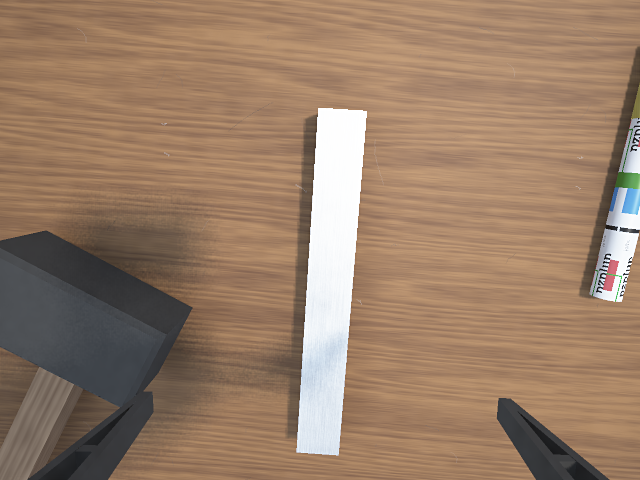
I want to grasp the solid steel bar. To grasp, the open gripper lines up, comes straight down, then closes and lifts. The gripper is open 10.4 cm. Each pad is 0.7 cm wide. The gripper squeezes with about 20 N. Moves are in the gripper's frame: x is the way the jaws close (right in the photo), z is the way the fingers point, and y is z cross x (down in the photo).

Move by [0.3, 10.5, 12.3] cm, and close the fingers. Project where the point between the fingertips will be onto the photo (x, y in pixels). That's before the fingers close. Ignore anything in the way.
[328, 452]

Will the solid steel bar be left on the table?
Yes

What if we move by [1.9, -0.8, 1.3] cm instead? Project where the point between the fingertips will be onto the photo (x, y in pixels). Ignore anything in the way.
[382, 362]

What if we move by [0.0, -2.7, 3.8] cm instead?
[325, 283]

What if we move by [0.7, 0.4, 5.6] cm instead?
[340, 343]

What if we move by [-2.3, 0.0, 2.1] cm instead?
[259, 370]
